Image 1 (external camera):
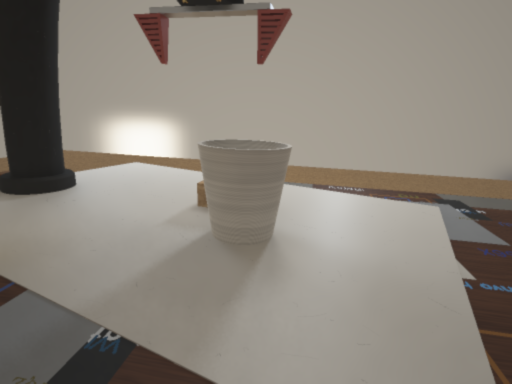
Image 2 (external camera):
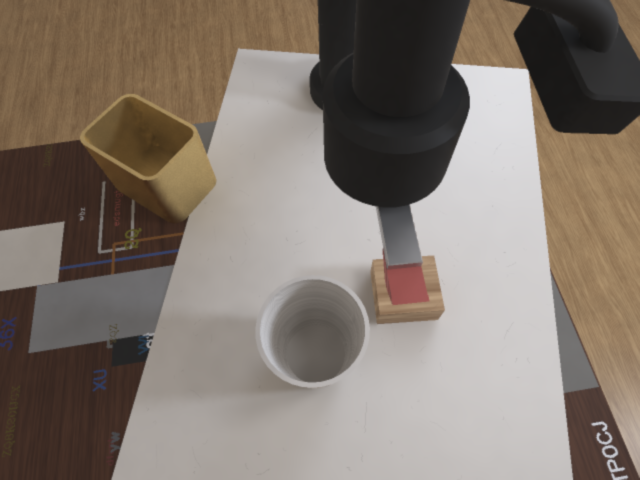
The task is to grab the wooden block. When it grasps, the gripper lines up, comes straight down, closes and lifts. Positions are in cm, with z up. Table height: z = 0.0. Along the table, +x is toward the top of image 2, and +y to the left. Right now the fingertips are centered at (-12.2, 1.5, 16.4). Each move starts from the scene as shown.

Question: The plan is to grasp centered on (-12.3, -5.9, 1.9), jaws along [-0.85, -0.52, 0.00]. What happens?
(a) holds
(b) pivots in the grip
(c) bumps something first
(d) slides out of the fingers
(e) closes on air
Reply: d

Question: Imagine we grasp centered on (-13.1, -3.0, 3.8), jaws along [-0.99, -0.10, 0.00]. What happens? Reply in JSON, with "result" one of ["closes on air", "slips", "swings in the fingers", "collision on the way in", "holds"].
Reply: {"result": "closes on air"}

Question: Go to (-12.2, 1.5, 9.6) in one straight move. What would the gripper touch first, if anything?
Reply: Nothing

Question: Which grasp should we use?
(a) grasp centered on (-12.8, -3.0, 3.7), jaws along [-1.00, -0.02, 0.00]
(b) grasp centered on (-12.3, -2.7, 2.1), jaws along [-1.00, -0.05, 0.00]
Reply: (b)

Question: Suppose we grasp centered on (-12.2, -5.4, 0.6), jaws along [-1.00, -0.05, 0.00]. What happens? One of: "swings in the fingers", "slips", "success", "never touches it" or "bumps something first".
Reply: success

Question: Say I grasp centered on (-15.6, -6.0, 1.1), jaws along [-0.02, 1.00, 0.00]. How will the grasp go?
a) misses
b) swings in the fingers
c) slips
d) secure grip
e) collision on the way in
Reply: e

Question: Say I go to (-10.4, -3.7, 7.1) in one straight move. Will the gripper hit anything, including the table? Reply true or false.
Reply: false

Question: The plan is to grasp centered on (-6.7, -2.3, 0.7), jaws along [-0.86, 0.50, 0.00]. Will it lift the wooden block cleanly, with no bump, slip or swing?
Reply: No

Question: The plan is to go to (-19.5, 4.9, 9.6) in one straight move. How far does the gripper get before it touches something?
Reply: All the way
